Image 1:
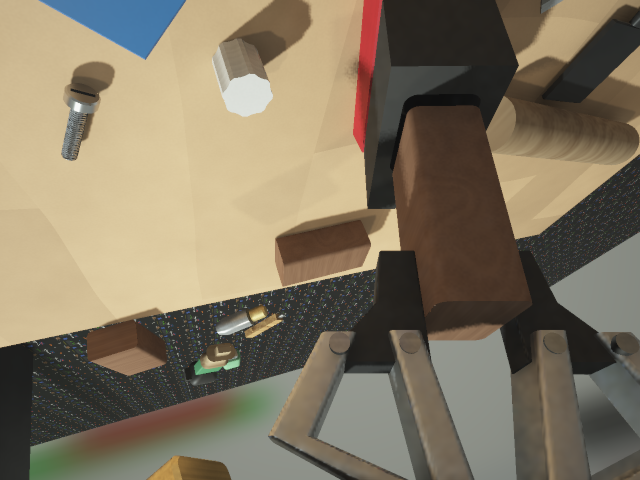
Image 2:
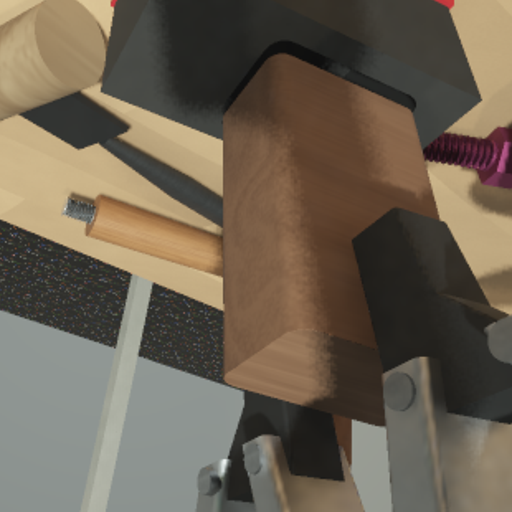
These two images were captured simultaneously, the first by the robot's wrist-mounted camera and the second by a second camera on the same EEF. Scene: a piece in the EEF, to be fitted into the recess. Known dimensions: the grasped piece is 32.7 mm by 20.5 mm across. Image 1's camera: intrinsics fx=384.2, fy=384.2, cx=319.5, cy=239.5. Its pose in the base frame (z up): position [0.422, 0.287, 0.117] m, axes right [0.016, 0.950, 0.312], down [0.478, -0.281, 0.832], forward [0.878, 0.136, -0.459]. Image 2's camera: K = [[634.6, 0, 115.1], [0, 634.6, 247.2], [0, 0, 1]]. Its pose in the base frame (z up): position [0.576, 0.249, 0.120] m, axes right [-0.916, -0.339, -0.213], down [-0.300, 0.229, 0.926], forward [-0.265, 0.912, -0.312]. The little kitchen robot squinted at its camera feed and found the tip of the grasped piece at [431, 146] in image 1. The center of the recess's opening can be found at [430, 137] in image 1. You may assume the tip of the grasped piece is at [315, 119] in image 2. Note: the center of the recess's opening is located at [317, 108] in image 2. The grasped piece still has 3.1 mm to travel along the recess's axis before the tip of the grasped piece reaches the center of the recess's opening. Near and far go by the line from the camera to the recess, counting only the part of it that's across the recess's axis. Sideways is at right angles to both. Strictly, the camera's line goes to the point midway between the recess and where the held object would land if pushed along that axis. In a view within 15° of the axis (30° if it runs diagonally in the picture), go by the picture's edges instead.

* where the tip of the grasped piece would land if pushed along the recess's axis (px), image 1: [430, 139]
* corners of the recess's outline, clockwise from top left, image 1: [405, 94], [484, 93], [450, 171], [388, 172]
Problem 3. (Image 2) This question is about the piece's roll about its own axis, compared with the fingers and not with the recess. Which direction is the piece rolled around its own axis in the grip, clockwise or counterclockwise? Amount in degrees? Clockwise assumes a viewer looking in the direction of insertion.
0°
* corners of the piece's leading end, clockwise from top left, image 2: [275, 48], [420, 113], [348, 177], [216, 124]
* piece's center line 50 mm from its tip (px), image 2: [344, 345]
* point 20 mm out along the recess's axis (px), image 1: [439, 189]
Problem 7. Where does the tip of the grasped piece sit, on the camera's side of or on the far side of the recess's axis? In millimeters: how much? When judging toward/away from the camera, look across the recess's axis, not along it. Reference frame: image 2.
camera's side, 0.3 mm
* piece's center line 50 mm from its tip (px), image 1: [458, 299]
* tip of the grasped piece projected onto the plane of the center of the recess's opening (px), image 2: [314, 108]
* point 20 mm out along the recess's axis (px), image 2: [327, 183]
